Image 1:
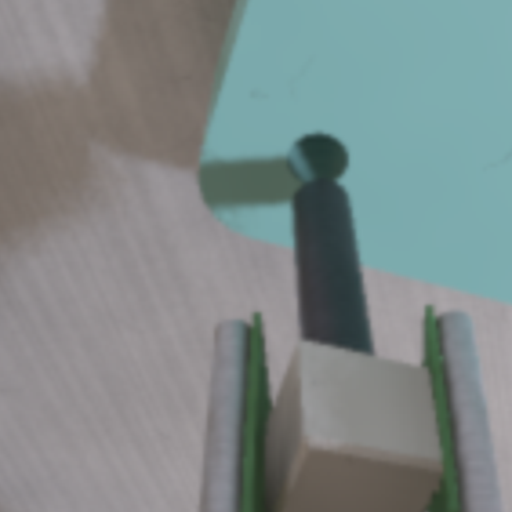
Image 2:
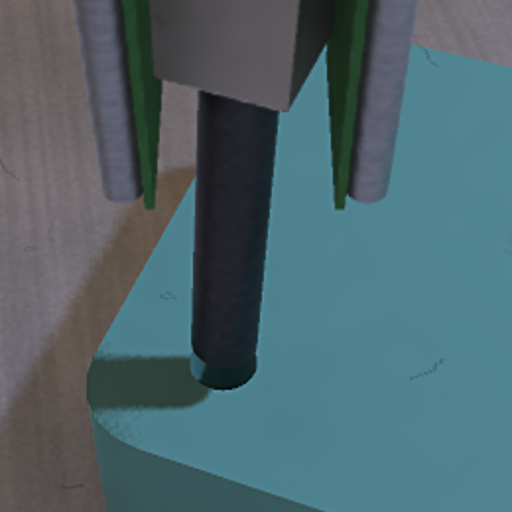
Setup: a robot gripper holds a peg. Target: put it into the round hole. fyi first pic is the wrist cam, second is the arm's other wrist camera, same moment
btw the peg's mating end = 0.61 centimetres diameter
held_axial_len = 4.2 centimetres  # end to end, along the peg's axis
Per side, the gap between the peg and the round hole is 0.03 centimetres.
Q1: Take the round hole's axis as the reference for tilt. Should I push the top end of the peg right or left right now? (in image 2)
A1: Left
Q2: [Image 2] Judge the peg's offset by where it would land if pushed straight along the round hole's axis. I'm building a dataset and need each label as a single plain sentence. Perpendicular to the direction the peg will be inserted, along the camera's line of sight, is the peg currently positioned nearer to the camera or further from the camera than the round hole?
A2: It is positioned nearer to the camera.
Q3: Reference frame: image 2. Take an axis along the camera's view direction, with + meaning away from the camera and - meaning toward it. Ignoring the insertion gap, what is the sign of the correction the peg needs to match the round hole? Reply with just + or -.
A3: +
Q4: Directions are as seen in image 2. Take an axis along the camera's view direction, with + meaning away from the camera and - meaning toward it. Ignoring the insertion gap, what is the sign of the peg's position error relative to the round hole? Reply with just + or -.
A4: -
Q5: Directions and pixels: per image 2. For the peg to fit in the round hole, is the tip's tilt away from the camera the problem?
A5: No
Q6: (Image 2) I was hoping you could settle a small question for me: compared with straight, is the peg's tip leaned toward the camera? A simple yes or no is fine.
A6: Yes
